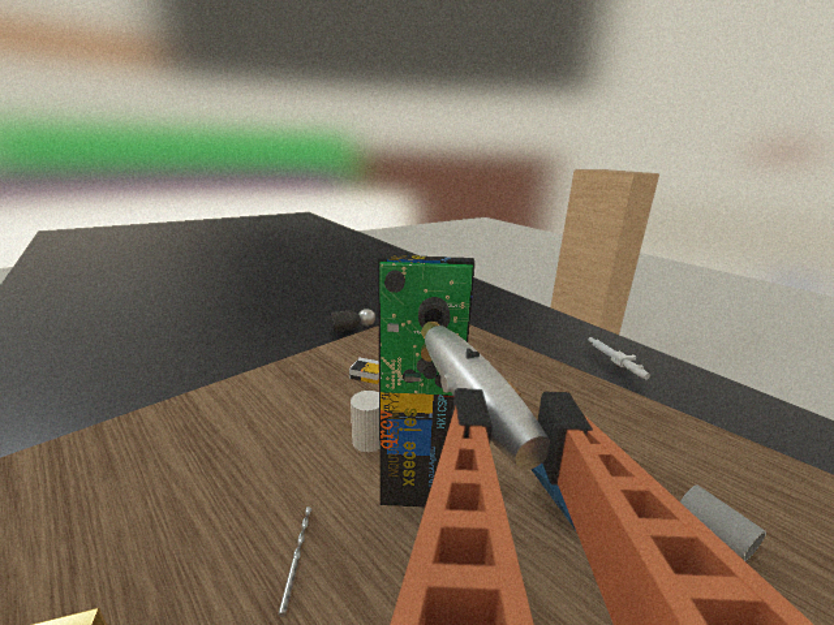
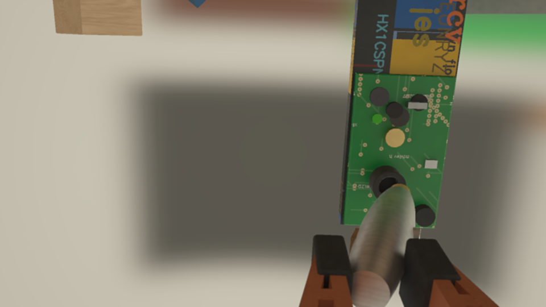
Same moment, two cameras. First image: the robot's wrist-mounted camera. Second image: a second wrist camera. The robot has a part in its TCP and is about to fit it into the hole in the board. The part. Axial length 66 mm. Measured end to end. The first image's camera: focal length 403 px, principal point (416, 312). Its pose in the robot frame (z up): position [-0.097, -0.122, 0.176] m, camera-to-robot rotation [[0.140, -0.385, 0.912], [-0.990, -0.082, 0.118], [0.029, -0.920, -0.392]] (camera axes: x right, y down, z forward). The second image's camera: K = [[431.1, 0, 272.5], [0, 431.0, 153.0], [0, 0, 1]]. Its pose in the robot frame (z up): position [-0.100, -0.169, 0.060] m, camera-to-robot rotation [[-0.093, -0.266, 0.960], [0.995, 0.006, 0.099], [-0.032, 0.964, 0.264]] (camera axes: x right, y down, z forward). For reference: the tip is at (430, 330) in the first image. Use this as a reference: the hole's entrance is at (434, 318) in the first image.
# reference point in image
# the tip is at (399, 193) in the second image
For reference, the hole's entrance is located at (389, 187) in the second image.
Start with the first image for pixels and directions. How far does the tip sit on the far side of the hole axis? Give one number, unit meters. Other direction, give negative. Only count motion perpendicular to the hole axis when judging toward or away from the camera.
0.001

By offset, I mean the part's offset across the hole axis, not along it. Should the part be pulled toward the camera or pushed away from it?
pulled

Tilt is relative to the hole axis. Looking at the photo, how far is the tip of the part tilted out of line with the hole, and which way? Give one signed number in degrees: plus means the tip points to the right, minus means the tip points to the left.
-20°

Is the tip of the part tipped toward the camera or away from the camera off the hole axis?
toward

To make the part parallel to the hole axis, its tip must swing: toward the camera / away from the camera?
away
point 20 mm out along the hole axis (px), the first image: (435, 342)
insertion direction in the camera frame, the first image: [0.03, -0.39, 0.92]
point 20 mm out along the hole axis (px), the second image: (404, 208)
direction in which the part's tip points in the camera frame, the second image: [0.37, -0.23, 0.90]
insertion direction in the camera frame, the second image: [0.02, -0.26, 0.96]
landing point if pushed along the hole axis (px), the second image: (393, 185)
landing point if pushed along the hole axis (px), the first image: (430, 320)
